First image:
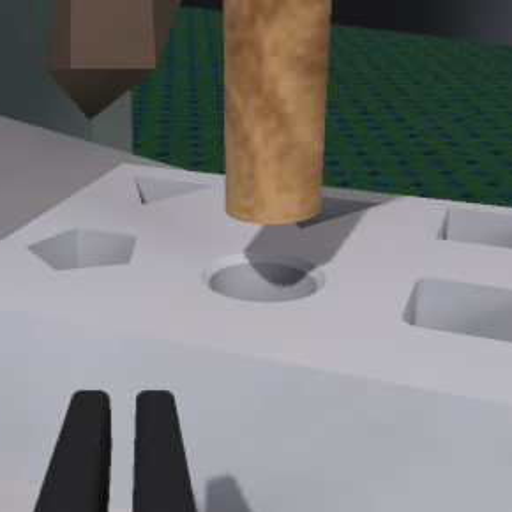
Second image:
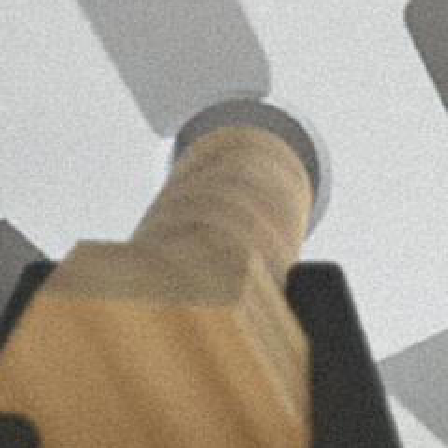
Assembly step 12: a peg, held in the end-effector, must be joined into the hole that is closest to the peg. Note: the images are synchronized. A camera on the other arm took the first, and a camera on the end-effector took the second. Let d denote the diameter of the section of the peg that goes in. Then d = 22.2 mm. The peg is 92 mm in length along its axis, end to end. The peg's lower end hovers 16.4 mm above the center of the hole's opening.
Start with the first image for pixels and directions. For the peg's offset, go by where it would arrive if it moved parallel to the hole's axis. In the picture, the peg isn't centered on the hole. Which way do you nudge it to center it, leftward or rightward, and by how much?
Leftward, 1.2 mm

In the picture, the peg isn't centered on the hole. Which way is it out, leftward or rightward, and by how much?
Rightward, 1.2 mm

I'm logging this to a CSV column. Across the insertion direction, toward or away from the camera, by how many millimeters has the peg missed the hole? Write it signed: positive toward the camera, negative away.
-0.8

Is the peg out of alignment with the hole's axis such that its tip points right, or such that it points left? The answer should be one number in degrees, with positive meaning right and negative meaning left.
3

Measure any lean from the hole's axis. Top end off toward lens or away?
away

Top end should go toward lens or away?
toward
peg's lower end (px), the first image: [272, 209]
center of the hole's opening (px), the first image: [263, 275]
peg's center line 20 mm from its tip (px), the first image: [274, 120]
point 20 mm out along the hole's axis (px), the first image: [268, 195]
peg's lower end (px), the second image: [239, 195]
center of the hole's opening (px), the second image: [242, 179]
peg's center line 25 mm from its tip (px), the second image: [221, 242]
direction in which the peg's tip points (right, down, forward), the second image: [0.11, -0.35, 0.93]
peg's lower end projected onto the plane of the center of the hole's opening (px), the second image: [243, 170]
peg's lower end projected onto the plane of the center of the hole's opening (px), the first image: [267, 274]
